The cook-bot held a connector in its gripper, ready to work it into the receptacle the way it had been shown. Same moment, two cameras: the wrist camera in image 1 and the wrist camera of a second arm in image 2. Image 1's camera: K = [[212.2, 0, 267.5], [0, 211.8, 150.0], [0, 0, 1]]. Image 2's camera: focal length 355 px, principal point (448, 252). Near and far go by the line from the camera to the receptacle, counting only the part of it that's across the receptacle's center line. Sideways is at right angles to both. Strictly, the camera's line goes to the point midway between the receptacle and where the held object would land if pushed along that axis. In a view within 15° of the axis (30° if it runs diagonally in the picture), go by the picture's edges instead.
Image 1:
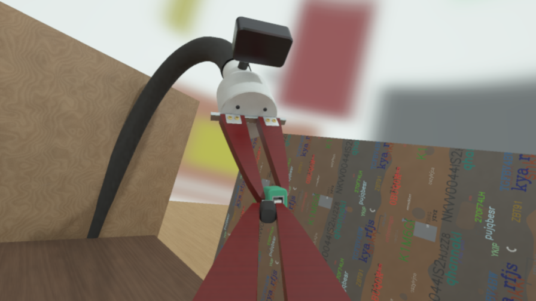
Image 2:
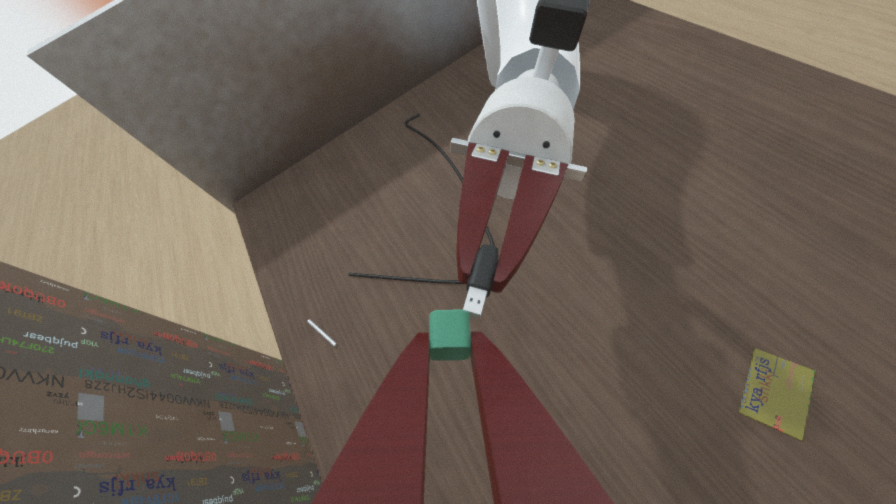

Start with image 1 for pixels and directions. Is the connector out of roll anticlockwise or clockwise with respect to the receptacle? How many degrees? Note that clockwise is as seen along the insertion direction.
0 degrees
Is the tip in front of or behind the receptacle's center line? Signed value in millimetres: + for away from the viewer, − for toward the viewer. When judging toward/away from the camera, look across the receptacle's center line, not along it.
-7.9
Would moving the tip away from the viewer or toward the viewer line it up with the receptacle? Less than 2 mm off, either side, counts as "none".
away
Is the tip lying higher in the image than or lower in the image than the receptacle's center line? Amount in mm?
6.3 mm lower
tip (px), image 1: (267, 204)
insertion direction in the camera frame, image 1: [-0.33, 0.02, 0.94]
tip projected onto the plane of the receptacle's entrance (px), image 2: (471, 318)
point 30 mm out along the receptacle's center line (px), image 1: (294, 211)
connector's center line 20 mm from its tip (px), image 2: (482, 276)
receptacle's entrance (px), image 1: (278, 202)
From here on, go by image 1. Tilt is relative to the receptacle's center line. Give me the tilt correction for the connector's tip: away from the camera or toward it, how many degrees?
Toward the camera, 16°
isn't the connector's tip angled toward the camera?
no
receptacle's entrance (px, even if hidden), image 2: (449, 317)
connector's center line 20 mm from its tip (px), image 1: (267, 210)
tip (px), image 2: (471, 315)
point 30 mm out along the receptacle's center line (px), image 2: (447, 258)
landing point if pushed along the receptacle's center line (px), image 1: (266, 204)
